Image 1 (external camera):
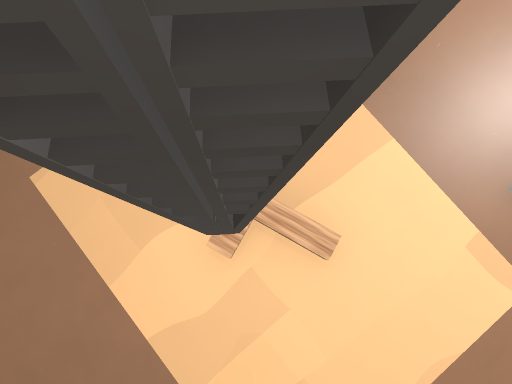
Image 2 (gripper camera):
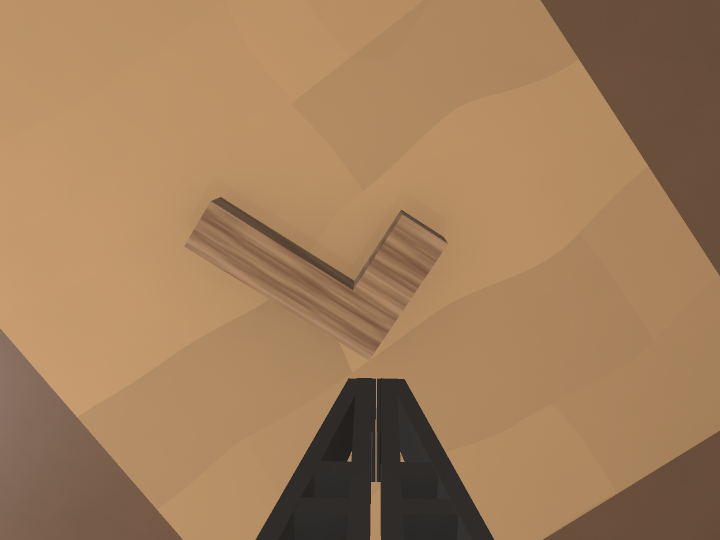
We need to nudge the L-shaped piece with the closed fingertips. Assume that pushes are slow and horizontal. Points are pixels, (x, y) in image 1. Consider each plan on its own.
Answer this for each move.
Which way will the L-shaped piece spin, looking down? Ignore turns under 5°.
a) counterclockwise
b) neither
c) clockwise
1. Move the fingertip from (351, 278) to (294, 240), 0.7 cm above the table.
b
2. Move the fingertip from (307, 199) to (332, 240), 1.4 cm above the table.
c
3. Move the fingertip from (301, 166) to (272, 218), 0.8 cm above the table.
b
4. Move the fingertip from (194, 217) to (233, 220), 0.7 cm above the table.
b
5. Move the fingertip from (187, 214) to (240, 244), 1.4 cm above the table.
a
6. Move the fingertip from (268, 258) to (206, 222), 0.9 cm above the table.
c
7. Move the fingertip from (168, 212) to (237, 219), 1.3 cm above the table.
b
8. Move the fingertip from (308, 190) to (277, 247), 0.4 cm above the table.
c
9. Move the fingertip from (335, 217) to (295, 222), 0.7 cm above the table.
c
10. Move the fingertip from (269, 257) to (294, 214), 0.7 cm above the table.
a
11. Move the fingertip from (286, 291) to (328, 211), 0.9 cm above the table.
a
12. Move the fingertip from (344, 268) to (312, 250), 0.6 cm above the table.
b
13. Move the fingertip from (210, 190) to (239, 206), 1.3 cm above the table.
b
